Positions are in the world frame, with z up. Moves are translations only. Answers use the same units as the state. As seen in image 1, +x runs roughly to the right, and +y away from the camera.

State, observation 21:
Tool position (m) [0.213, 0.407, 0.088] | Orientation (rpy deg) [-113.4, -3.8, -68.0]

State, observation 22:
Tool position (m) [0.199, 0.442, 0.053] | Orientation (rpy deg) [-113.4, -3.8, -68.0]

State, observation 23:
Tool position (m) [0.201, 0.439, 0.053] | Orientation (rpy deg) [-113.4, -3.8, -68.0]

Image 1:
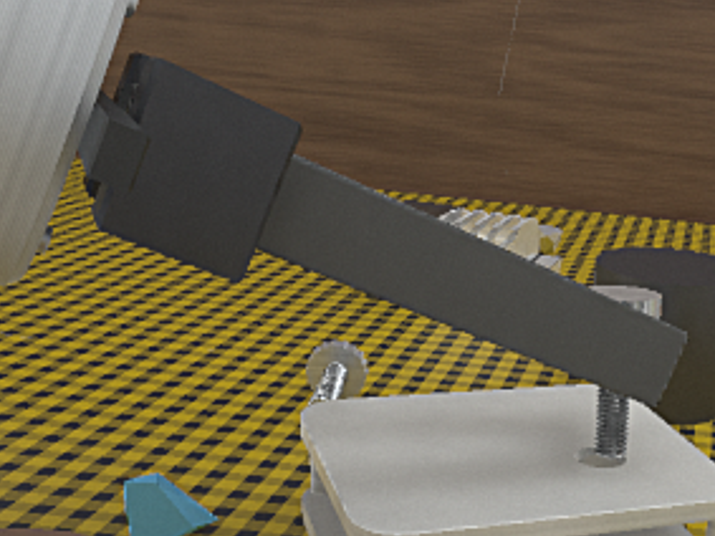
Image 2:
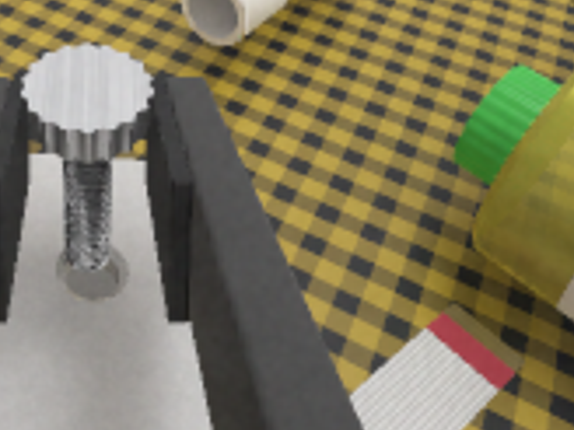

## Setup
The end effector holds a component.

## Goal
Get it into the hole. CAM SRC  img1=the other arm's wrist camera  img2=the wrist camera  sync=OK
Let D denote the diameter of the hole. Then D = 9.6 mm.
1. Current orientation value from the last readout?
[-113.4, -3.8, -68.0]
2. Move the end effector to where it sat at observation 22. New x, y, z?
[0.199, 0.442, 0.053]
